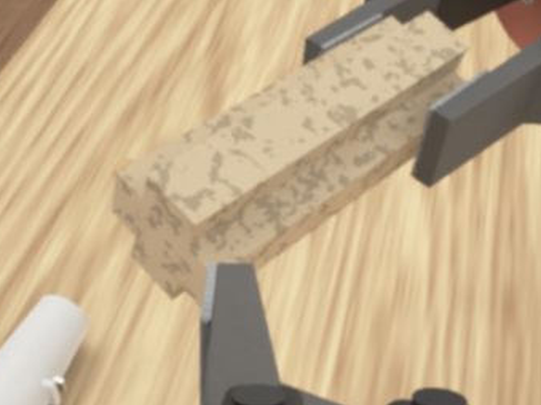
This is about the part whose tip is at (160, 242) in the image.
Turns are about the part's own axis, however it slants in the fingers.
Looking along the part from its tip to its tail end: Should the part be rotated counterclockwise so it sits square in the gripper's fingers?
yes
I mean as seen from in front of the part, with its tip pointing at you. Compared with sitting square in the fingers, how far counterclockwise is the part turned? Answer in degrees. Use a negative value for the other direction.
-14.7
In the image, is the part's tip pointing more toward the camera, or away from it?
toward
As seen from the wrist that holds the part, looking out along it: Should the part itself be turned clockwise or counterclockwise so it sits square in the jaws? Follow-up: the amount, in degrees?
clockwise, 14.7°
